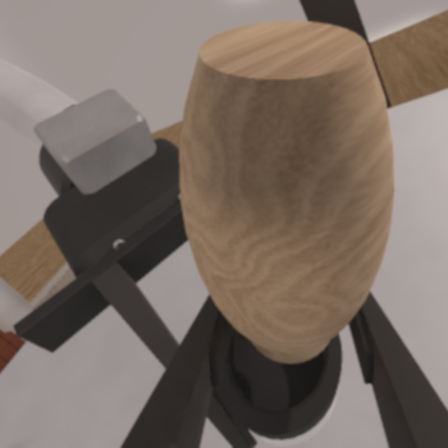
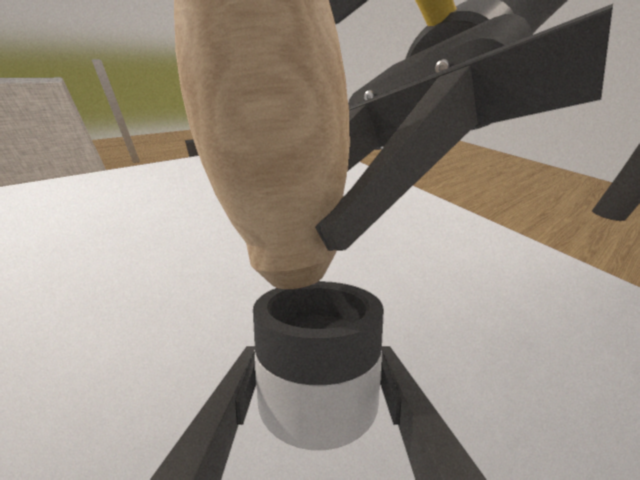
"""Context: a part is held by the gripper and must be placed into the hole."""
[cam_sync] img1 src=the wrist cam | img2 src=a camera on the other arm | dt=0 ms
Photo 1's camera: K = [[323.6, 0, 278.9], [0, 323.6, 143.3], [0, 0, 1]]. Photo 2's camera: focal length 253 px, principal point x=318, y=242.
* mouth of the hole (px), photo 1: x=276, y=348
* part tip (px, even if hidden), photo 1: x=290, y=323
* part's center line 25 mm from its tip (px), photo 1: x=288, y=276
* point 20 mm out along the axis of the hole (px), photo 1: x=269, y=326
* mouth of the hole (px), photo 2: x=318, y=302
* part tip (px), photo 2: x=297, y=277
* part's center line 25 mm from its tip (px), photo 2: x=284, y=196
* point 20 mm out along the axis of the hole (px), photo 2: x=318, y=239
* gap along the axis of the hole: 8.1 mm
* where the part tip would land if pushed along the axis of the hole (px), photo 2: x=297, y=301
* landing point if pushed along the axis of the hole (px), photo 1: x=291, y=332
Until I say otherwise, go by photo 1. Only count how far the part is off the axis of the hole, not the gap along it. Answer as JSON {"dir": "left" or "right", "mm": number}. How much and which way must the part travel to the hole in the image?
{"dir": "left", "mm": 5.8}
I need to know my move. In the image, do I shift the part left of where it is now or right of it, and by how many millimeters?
Left of it, 5.8 mm
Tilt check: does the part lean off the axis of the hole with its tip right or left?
left
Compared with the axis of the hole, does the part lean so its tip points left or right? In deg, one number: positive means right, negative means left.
-5
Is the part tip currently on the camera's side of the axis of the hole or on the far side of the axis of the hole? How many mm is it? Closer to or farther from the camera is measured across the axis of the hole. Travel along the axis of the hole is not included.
2.8 mm to the far side
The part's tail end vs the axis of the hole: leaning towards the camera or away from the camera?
away
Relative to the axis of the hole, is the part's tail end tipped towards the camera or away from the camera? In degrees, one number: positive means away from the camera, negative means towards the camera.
6
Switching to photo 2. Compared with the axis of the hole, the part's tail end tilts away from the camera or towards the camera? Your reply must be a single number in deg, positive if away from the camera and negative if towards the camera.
-3
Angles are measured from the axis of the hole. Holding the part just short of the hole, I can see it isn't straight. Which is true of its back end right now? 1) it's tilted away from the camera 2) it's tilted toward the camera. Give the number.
2
